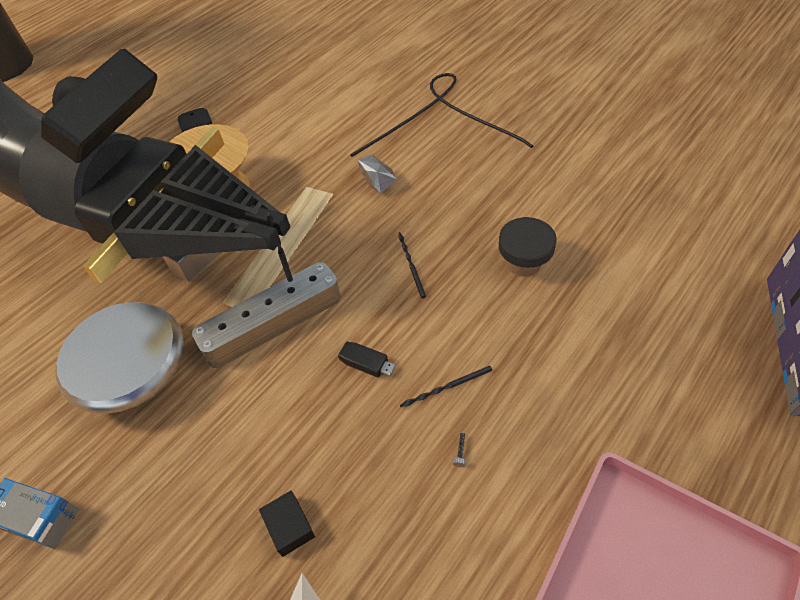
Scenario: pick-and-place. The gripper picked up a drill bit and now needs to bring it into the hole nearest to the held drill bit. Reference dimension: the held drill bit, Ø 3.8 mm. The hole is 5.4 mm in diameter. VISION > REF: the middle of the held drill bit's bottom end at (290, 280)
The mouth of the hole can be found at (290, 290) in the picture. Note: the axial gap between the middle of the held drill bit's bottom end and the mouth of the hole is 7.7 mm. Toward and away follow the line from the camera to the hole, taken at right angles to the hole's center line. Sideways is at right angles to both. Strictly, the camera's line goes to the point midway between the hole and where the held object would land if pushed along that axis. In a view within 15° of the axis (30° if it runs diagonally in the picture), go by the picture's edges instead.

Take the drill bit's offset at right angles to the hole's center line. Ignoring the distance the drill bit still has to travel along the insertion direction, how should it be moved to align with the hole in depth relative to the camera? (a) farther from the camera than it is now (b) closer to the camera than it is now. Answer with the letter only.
b

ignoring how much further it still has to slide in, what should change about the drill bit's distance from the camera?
make it closer
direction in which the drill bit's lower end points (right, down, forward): [0.07, 0.61, 0.79]
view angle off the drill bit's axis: 41 degrees
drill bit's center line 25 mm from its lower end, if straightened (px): (281, 255)
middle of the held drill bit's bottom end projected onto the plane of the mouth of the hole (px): (292, 287)
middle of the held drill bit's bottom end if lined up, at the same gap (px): (288, 282)
